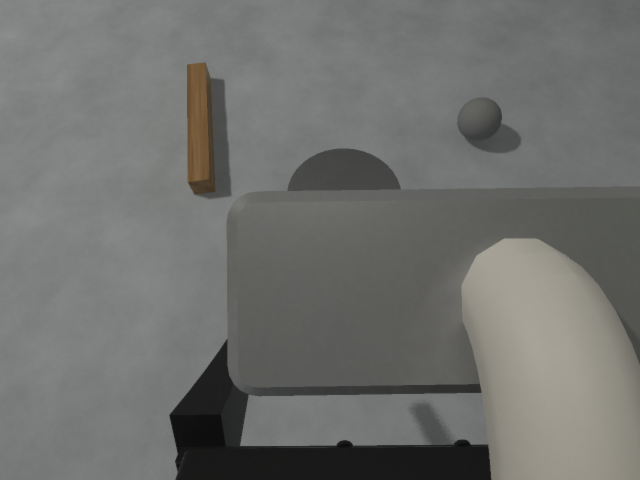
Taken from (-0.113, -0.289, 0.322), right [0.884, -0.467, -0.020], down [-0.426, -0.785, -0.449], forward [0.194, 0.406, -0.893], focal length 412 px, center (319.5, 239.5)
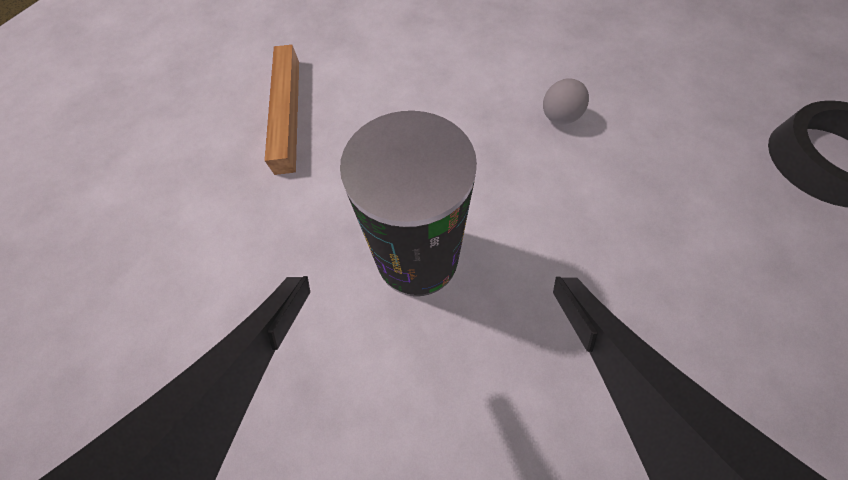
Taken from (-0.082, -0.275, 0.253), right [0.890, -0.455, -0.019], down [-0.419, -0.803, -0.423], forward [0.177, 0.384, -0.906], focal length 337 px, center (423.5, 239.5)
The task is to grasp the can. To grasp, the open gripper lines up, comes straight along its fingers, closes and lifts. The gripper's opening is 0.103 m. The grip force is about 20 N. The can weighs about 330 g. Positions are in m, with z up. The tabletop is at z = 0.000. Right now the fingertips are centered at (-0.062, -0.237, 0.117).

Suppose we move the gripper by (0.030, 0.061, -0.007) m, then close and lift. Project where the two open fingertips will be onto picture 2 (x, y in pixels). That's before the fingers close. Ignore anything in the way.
(329, 164) and (525, 163)

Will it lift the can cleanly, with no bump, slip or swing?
Yes

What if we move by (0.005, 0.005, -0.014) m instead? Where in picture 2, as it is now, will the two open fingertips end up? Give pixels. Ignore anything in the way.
(325, 278) and (545, 278)

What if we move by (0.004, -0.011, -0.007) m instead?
(333, 306) and (572, 307)

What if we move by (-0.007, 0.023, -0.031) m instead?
(301, 270) and (496, 271)

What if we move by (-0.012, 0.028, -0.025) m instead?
(286, 262) and (485, 262)

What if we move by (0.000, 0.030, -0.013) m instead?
(298, 240) and (508, 240)

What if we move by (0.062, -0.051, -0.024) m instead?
(488, 334) and (715, 335)

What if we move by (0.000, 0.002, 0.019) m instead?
(291, 264) and (568, 264)

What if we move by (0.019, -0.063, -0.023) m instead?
(418, 407) and (663, 410)
